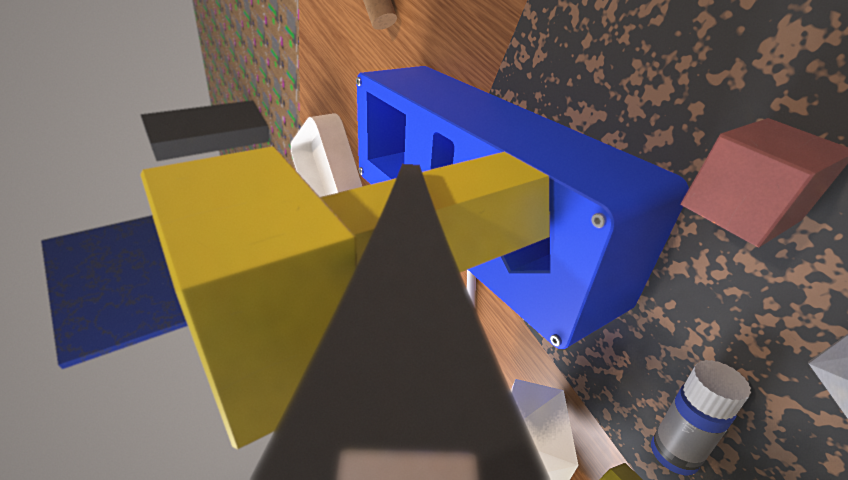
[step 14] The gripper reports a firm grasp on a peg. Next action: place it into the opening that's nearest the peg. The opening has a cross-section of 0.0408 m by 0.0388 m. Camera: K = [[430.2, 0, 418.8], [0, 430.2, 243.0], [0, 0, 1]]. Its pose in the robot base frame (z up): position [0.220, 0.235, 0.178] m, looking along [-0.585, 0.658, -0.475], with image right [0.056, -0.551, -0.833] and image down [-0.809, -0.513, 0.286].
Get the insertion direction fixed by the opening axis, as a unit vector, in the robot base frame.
[0.00, 0.00, -1.00]
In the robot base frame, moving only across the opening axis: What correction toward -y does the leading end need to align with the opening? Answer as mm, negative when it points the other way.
2
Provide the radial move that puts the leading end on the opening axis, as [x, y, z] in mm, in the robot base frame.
[-17.6, -1.6, 0.0]
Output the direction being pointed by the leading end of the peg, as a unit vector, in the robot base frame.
[0.00, 0.00, -1.00]
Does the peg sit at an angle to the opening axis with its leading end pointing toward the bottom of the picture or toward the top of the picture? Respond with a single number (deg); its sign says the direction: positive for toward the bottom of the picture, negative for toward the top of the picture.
0.1
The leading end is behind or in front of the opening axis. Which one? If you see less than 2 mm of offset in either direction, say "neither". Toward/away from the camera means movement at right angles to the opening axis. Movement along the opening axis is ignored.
In front
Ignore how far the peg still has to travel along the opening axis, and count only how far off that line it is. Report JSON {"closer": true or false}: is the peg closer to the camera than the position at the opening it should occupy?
{"closer": true}
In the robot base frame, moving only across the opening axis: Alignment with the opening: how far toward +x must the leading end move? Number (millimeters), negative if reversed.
-18
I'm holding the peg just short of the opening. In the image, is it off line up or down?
up
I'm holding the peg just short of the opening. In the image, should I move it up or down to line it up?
down
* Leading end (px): (518,199)
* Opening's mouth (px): (517,234)
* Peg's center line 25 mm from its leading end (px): (472,214)
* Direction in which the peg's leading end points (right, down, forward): [0.83, -0.28, 0.48]
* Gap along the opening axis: 3 mm
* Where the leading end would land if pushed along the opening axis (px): (523,198)
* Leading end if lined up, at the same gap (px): (513,235)
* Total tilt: 0.2 degrees
